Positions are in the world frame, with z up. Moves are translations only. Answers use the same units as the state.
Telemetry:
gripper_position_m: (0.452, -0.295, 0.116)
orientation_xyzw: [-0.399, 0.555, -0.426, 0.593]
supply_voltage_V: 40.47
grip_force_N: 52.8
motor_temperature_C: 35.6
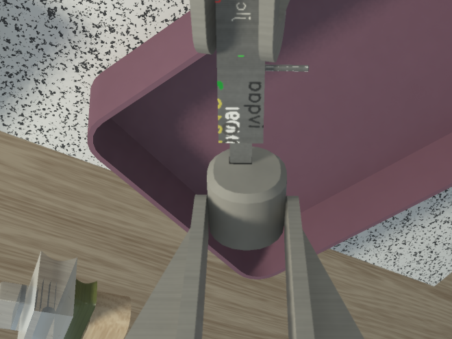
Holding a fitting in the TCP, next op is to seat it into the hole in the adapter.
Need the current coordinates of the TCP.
(0.452, -0.295, 0.116)
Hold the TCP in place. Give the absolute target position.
(0.452, -0.295, 0.116)
